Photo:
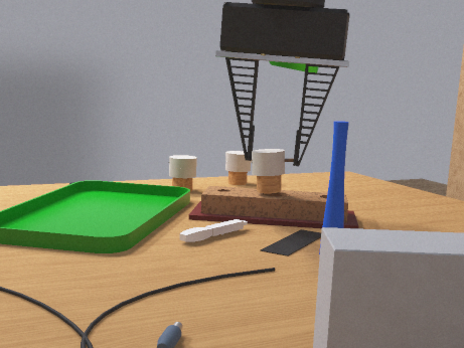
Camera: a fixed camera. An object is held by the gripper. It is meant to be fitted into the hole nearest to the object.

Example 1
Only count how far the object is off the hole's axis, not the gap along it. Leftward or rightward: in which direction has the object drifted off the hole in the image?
Leftward
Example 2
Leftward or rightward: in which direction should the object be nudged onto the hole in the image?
Rightward
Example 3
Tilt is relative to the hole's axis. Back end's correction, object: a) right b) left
a
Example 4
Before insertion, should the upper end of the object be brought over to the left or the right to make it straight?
right
